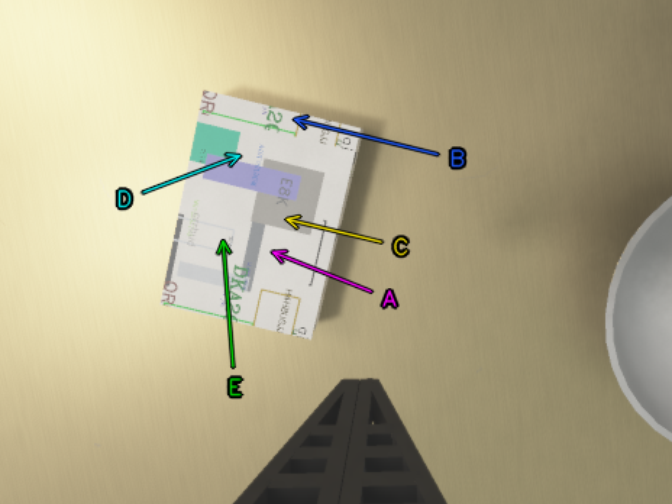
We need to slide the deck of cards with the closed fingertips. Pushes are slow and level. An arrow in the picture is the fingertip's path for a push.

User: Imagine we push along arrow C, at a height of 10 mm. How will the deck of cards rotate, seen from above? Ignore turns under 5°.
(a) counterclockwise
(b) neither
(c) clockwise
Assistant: b
